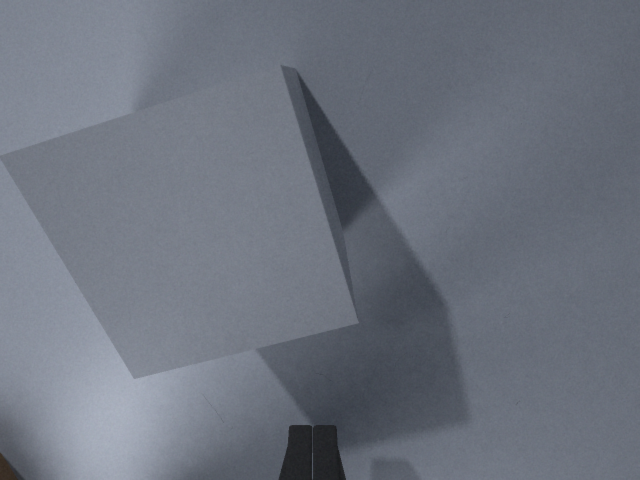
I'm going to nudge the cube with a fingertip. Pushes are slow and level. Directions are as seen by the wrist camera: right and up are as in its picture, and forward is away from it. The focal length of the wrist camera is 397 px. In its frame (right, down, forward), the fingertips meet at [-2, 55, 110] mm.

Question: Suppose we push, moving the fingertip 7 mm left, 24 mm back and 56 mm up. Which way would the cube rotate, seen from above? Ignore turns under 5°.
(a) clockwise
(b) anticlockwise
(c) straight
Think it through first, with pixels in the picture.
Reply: The push goes from [312, 439] to [279, 235].
In the picture, it goes mostly up.
The center of mass is at [224, 205]. Projected to the push's height, it's at [217, 215].
The push's line passes right of the center of mass.
Pushing up, right of the center of mass, turns it counterclockwise.
Answer: b

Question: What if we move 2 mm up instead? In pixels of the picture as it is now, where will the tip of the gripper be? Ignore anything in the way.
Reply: [313, 431]

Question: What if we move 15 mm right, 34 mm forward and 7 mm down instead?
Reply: [356, 410]

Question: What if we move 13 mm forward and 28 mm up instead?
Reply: [313, 326]

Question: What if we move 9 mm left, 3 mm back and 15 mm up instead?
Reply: [278, 390]
